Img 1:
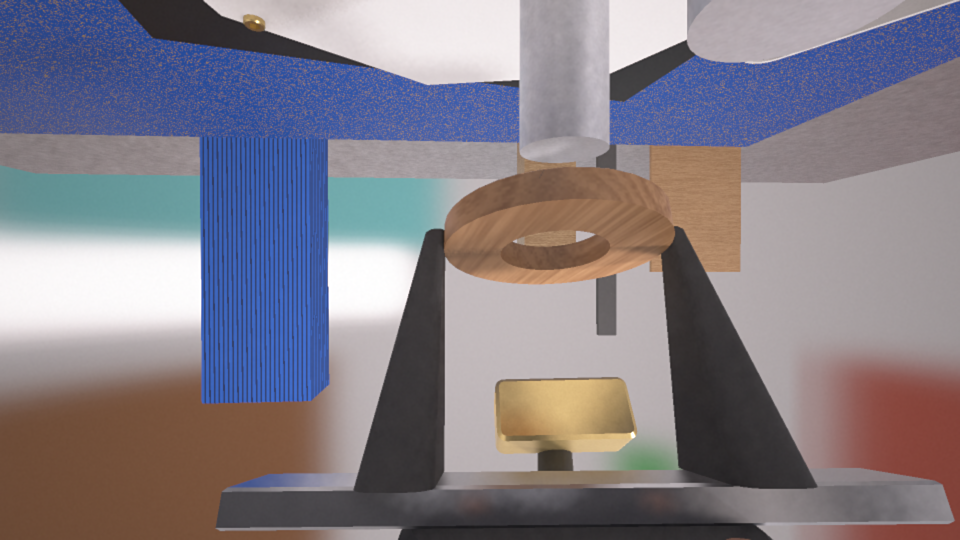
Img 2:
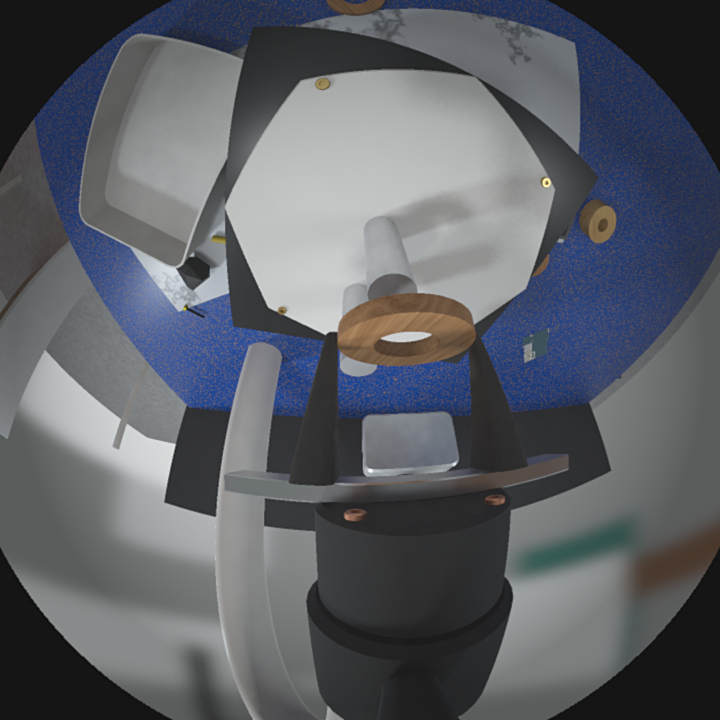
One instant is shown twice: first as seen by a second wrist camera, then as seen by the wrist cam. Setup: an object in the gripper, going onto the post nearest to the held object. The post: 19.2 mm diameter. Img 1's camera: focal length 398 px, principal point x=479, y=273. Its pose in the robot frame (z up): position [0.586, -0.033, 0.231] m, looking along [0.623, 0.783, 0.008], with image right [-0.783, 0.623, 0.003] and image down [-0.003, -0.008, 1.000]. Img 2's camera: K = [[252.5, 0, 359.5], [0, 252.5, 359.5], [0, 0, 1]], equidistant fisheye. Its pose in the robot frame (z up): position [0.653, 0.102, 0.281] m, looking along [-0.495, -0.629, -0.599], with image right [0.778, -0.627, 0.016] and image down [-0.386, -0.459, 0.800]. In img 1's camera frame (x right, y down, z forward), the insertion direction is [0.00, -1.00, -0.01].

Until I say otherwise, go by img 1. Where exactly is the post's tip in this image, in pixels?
x=563, y=151

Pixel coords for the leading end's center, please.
x=552, y=226

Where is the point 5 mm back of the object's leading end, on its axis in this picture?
x=553, y=248

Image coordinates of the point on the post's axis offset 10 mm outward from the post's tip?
x=563, y=196

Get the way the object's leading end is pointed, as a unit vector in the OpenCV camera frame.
[-0.01, -0.95, 0.31]

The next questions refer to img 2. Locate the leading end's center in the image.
x=405, y=329

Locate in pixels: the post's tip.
x=392, y=294

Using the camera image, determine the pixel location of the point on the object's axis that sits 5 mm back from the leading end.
x=406, y=343

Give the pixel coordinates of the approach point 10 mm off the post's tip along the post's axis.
x=395, y=311

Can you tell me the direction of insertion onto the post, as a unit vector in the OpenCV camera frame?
[-0.02, -0.80, 0.60]

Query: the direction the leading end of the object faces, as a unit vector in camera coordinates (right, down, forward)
[-0.01, -0.95, 0.31]

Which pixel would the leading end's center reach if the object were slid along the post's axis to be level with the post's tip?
x=399, y=298

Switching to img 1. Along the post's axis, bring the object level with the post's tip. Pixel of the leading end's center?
x=552, y=148

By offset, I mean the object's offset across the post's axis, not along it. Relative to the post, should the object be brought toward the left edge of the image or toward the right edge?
It should be brought toward the right edge.

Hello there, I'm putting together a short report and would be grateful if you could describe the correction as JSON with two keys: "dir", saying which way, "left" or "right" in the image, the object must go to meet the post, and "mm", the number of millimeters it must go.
{"dir": "right", "mm": 2.4}

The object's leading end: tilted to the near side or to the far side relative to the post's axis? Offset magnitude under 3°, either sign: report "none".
Far side

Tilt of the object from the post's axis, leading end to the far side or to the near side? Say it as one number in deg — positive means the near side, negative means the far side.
-18

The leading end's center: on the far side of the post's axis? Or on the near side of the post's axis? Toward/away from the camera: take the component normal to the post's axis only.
Near side

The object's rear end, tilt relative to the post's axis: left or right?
Right

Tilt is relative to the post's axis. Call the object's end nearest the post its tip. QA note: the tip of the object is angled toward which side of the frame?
Left

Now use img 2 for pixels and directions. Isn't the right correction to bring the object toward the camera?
Yes
